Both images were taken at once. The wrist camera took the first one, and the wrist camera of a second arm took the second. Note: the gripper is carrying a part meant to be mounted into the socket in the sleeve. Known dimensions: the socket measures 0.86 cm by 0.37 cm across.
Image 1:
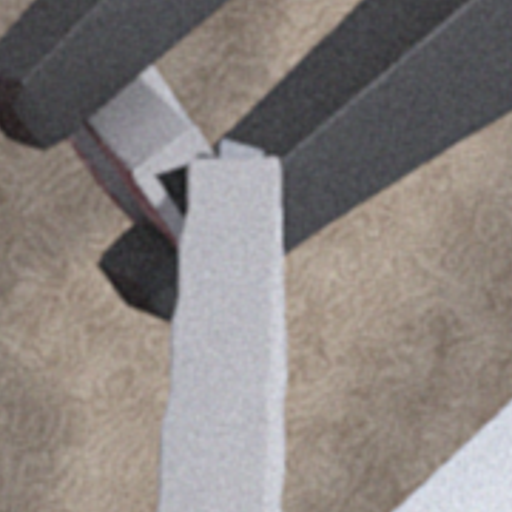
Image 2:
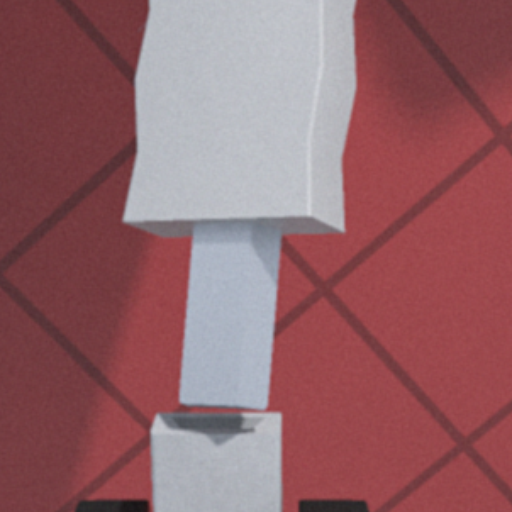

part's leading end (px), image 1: [243, 182]
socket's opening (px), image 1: [199, 201]
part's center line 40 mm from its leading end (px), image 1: [228, 444]
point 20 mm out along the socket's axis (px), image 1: [282, 285]
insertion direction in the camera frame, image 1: [-0.34, -0.40, 0.85]
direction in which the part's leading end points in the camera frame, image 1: [0.01, -0.53, 0.85]
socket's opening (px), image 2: [217, 422]
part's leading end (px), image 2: [217, 406]
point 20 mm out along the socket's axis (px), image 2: [212, 197]
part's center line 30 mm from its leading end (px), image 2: [245, 63]
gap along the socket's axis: 3 mm
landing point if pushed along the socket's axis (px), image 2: [217, 435]
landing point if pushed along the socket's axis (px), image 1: [233, 172]

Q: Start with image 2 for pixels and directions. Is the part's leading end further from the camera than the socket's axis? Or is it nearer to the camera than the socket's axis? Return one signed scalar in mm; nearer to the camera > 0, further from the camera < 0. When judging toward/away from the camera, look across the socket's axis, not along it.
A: 4

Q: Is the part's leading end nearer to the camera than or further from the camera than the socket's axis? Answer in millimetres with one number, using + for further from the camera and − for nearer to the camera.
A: -4

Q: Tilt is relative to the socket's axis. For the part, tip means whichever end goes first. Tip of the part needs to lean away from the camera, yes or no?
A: Yes

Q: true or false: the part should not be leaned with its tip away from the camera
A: false

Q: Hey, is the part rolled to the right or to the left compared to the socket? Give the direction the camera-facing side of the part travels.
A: left

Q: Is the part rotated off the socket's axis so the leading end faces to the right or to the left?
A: left
